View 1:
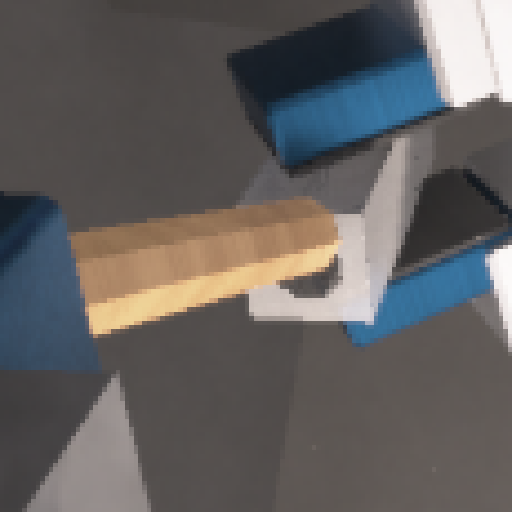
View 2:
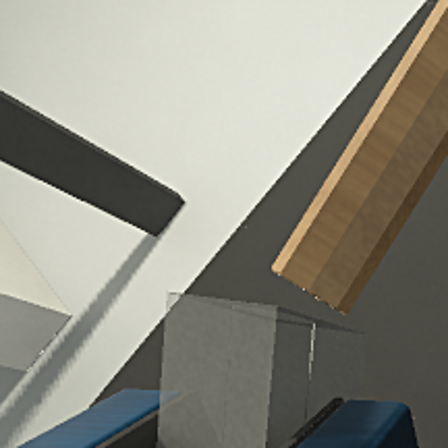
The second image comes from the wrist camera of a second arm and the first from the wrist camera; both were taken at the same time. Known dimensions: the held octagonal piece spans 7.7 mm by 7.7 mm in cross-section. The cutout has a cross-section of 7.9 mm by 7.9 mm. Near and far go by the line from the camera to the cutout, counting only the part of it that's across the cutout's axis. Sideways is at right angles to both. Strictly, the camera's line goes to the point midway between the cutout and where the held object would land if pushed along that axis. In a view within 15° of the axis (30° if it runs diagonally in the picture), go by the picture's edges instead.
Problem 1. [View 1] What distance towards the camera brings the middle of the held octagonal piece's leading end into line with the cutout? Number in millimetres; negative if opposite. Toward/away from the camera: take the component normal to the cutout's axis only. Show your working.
View 1: leading end at (304, 235), cutout at (305, 267)
View 2: leading end at (309, 293), cutout at (275, 314)
Let g be the gap along the axis, d the offset away from view 1's camera, and s the offset to the right in view 1
s ≈ -1.6 mm
In view 1 it looks -3.1 mm out along the axis: 0.54 g + 0.84 d + 0.01 s = -3.1
In view 2 it looks 3.1 mm out along the axis: 1.0 g - 0.09 d + 0.03 s = 3.1
Solving: g = 2.7 mm, d = -5.4 mm
Answer: -5.4
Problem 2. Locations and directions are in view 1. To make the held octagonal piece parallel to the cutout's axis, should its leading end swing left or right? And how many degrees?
19 degrees left
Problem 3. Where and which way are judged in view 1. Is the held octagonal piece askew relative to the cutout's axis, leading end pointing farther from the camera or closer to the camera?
farther
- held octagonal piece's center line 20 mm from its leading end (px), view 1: (209, 256)
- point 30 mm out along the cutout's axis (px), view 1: (224, 428)
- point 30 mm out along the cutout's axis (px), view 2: (298, 42)
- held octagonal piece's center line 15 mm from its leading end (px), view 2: (379, 181)
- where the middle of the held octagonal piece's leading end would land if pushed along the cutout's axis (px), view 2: (307, 317)
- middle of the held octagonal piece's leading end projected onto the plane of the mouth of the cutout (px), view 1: (310, 223)
